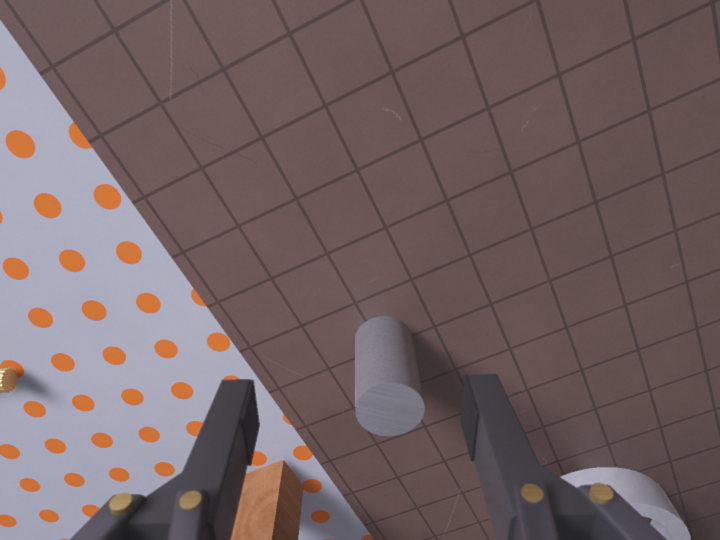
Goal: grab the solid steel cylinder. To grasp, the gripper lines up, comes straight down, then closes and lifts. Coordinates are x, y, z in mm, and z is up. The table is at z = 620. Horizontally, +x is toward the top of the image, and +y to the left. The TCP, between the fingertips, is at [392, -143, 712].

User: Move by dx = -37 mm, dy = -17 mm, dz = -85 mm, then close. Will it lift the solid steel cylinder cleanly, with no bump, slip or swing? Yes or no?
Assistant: Yes

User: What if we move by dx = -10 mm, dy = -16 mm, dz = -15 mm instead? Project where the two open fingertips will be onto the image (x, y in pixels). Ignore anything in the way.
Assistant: [314, 394] and [499, 390]

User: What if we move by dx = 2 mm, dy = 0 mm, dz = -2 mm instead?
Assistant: [257, 392] and [462, 388]

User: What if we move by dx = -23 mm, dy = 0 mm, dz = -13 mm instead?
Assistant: [269, 426] and [449, 423]

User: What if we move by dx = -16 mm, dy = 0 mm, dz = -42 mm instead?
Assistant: [278, 360] and [438, 357]
